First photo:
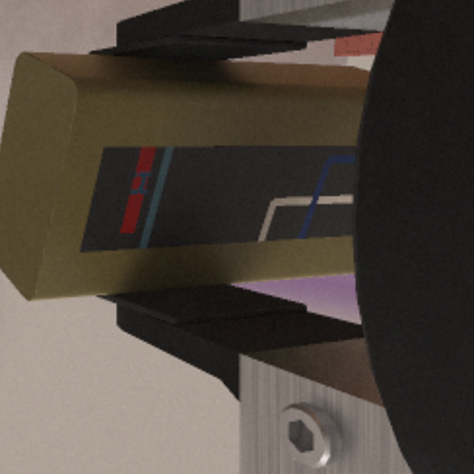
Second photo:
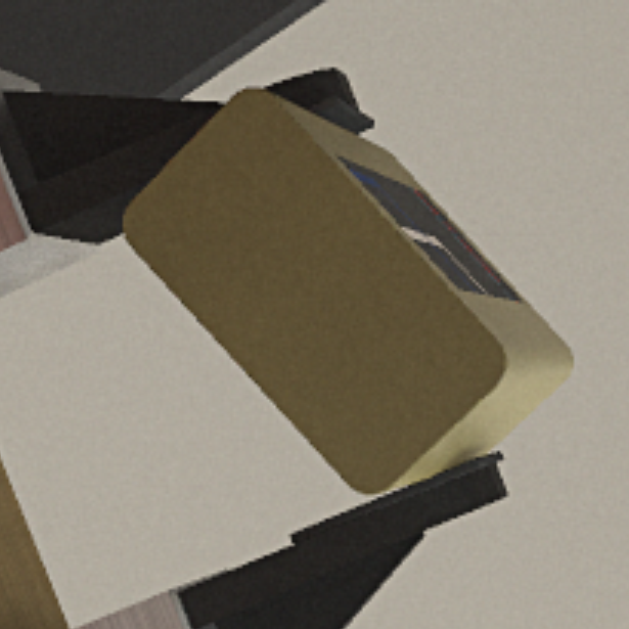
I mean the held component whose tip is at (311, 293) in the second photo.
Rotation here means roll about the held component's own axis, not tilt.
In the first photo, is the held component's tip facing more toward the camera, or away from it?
Away

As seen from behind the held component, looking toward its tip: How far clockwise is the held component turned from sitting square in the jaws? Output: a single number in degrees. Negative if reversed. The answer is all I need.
21

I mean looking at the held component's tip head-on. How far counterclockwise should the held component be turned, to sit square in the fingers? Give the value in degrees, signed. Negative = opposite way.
-21

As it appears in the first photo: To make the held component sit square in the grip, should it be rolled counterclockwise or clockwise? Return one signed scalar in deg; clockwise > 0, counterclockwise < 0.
-21

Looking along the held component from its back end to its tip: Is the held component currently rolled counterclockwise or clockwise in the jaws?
Clockwise
